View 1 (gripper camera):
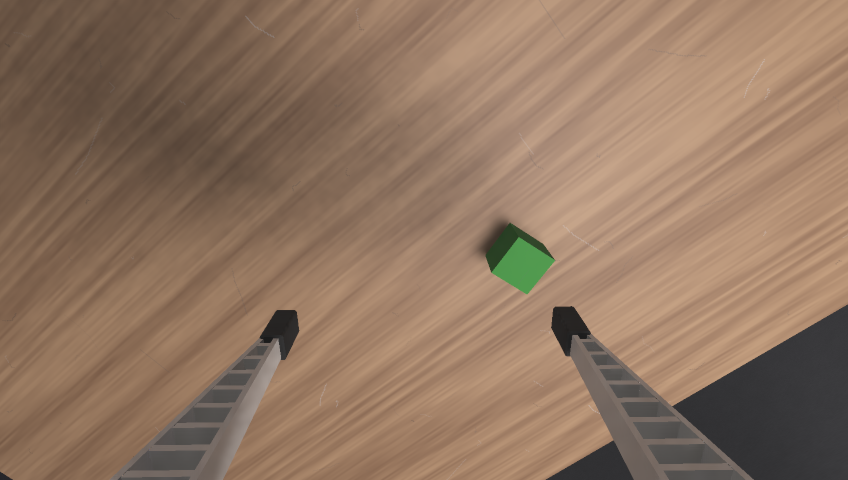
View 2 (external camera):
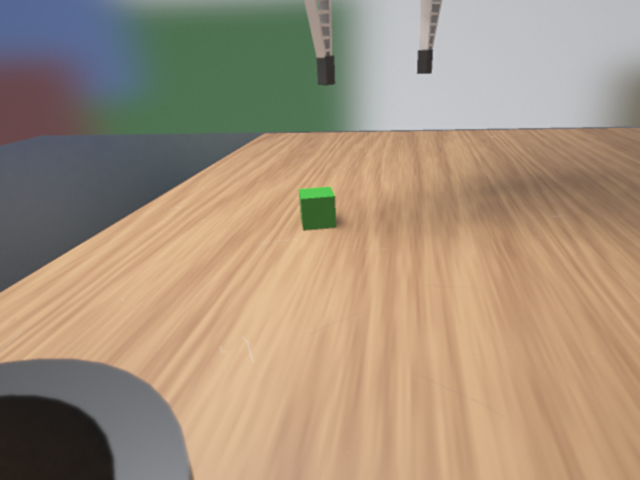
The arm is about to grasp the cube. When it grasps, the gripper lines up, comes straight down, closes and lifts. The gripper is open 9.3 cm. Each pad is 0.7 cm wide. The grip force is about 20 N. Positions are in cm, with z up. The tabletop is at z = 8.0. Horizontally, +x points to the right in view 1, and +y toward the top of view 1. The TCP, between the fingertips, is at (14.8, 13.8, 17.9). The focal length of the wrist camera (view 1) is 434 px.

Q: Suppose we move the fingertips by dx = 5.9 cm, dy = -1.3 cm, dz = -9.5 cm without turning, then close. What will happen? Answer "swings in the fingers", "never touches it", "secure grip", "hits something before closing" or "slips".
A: secure grip

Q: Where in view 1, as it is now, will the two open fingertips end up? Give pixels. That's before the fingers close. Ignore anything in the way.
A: (445, 253) and (605, 251)

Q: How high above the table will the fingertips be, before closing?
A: 0.4 cm

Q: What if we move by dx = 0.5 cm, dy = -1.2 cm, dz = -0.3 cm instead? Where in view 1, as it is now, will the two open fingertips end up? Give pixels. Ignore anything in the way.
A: (318, 343) and (560, 340)

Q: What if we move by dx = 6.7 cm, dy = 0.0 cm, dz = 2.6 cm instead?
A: (491, 363) and (789, 359)
